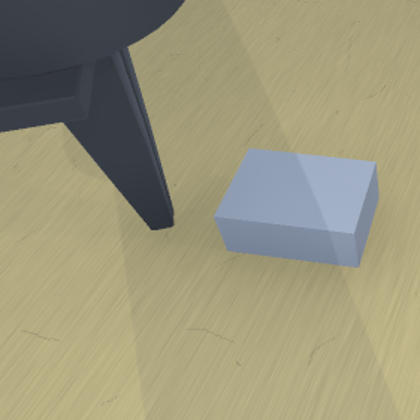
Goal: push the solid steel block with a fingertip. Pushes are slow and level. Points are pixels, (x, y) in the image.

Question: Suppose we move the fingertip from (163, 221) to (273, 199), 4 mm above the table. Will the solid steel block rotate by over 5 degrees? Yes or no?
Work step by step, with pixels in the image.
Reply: In the image, it goes mostly right.
The center of mass is at (302, 206). Projected to the push's height, it's at (304, 215).
The push's line passes above the center of mass.
Pushing right, above the center of mass, turns it clockwise.
Answer: Yes
